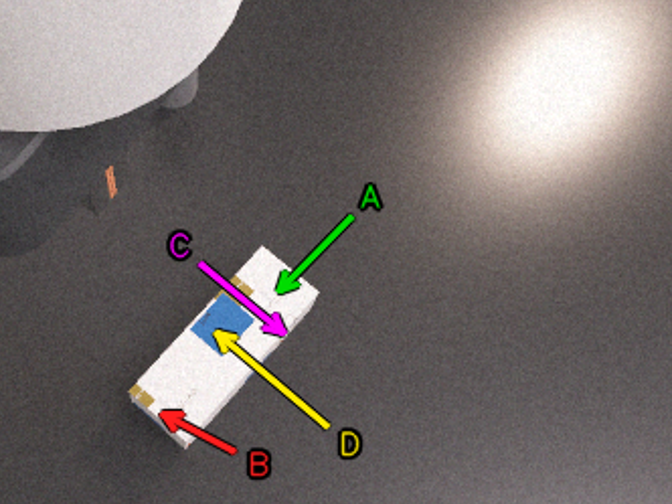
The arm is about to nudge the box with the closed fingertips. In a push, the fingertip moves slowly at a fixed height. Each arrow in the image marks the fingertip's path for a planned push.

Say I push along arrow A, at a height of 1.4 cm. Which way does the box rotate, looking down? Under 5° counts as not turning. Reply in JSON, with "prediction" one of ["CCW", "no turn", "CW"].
{"prediction": "no turn"}
